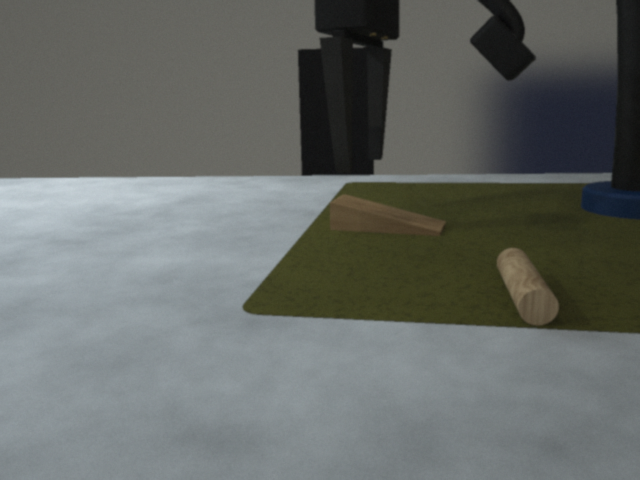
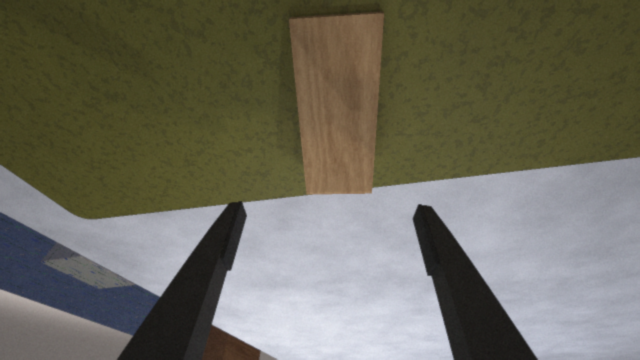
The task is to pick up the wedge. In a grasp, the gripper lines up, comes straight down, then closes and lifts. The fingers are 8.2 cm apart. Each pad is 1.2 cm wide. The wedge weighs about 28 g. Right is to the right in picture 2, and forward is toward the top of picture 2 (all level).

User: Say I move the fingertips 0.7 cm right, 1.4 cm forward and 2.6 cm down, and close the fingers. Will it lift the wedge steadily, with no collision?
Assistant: No.
